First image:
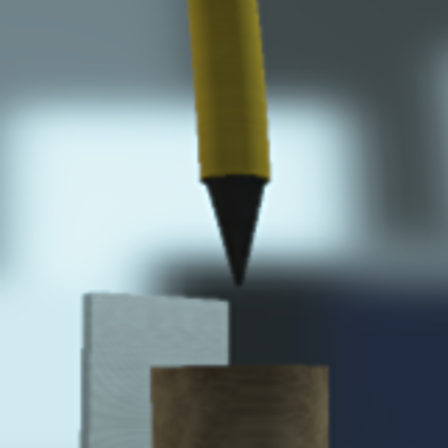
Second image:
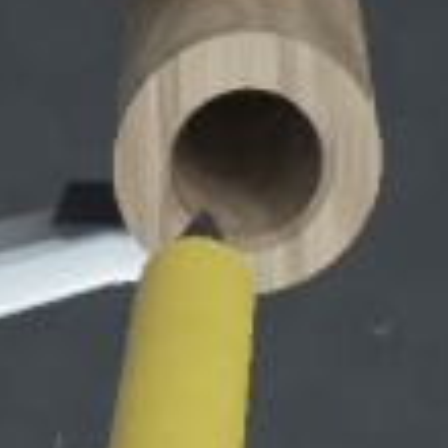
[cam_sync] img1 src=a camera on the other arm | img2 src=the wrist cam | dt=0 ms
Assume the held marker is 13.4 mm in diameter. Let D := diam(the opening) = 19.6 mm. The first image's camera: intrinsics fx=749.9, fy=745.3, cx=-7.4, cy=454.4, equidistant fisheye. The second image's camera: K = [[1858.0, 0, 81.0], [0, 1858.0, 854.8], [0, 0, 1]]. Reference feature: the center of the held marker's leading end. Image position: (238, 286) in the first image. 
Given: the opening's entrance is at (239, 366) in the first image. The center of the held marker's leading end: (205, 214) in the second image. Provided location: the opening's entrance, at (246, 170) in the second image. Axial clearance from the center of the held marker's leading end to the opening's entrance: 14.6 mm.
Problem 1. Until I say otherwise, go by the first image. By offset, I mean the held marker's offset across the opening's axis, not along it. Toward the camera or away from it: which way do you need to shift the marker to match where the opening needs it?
Away

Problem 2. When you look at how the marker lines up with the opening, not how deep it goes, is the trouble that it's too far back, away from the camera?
No

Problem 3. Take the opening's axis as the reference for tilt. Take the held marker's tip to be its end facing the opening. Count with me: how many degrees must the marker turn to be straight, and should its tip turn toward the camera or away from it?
2.7 degrees, toward the camera.

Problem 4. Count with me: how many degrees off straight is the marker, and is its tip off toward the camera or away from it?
2.7 degrees, away from the camera.

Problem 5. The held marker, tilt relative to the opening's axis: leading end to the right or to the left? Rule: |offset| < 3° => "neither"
neither

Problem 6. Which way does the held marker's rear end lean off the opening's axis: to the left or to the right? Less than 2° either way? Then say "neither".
neither
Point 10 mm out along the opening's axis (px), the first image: (238, 313)
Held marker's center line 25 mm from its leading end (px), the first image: (233, 153)
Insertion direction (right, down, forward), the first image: [0.02, 0.99, 0.10]
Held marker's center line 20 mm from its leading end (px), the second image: (195, 294)
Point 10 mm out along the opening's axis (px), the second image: (247, 204)
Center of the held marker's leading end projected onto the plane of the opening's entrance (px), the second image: (205, 164)
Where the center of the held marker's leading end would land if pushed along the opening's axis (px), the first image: (240, 366)
